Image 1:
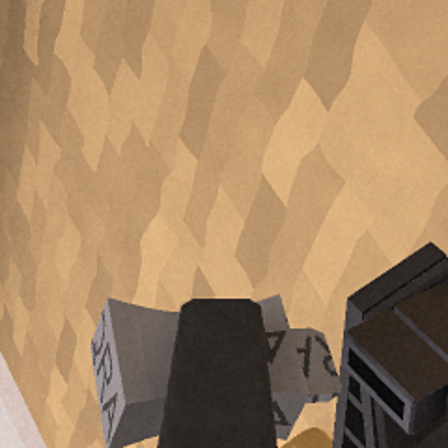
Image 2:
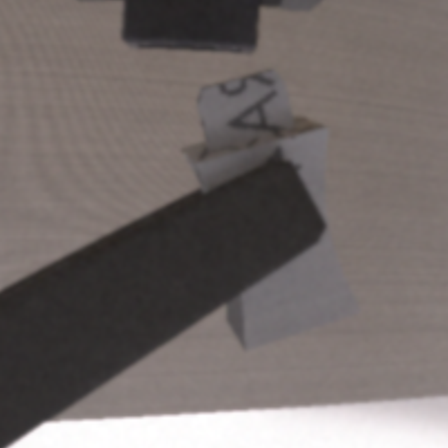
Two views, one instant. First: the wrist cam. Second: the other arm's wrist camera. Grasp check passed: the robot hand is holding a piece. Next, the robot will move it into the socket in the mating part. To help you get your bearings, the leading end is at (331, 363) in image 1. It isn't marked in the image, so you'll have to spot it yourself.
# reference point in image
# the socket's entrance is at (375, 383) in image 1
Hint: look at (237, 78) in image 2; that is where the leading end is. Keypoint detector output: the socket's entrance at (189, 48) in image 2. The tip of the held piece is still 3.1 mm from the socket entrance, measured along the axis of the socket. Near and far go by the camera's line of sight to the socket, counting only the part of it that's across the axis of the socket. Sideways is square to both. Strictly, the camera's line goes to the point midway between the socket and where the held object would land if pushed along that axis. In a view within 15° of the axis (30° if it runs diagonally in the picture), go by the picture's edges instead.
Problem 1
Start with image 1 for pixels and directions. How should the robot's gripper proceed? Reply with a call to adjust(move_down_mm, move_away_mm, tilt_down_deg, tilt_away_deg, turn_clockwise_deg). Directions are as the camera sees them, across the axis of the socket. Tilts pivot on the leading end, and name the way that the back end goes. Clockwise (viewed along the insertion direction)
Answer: adjust(4.7, -2.7, 21, 0, -12)

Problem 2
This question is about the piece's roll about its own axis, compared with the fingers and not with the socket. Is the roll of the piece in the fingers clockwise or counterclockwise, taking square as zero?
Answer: Clockwise
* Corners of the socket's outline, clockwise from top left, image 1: (349, 346), (404, 403), (402, 421), (347, 364)
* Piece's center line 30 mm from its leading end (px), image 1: (107, 373)
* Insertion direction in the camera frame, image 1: [0.80, -0.22, 0.55]
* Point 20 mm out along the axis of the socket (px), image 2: (179, 226)
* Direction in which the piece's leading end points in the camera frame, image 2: [-0.24, -0.86, -0.46]
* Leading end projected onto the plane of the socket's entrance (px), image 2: (239, 51)
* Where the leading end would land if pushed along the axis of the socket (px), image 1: (349, 353)

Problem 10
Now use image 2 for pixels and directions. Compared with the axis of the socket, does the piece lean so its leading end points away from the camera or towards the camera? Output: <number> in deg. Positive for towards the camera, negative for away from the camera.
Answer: 13

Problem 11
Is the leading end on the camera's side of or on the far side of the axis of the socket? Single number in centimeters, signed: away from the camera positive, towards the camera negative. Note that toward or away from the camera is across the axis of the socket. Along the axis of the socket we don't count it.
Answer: 0.0
